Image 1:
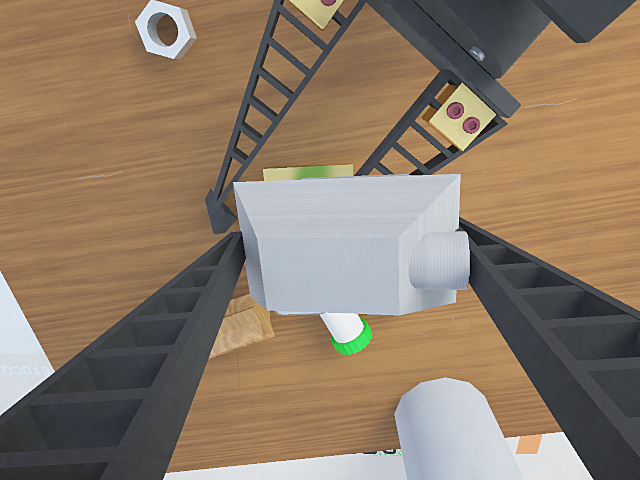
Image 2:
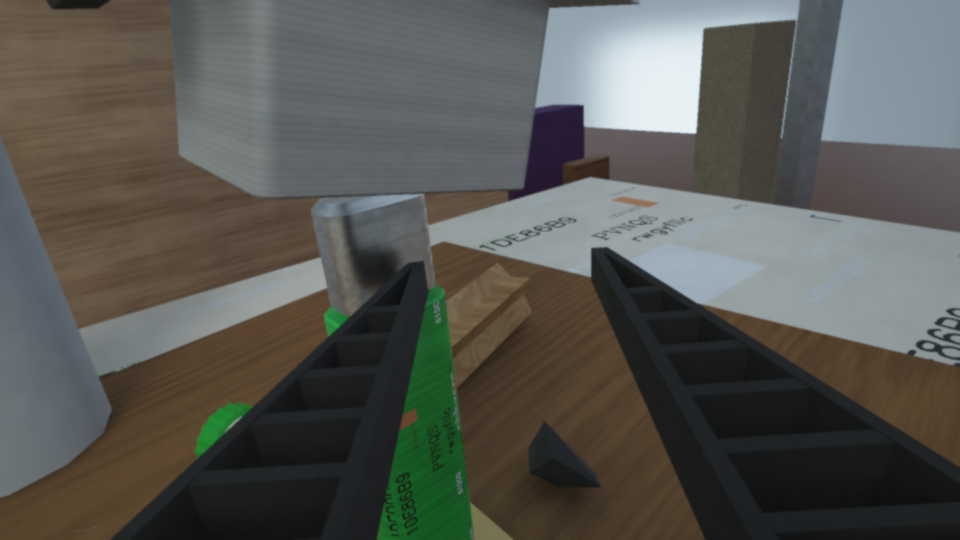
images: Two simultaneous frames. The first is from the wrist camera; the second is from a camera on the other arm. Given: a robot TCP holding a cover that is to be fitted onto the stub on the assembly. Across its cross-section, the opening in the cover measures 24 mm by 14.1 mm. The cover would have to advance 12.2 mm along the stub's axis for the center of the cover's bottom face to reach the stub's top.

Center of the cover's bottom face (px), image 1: [355, 215]
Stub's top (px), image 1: [300, 303]
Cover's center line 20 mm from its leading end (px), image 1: [346, 236]
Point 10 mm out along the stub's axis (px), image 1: [299, 318]
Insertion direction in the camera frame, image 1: [0.01, -0.41, 0.91]
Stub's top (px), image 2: [367, 191]
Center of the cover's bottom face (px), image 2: [360, 173]
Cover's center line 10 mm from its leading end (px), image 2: [364, 90]
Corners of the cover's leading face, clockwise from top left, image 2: [175, 155], [415, 159], [529, 190], [258, 201]
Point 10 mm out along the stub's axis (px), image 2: [359, 143]
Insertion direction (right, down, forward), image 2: [0.08, 0.92, 0.38]
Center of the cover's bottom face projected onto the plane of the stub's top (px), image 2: [376, 262]
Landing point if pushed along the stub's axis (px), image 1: [353, 203]
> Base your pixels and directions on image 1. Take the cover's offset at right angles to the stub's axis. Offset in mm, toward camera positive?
40.7 mm
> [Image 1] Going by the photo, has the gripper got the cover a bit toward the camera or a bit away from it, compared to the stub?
A bit toward the camera, 40.7 mm.
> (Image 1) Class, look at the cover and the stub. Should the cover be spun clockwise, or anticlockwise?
clockwise
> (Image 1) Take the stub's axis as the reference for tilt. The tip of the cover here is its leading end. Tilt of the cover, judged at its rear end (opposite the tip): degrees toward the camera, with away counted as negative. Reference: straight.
4°
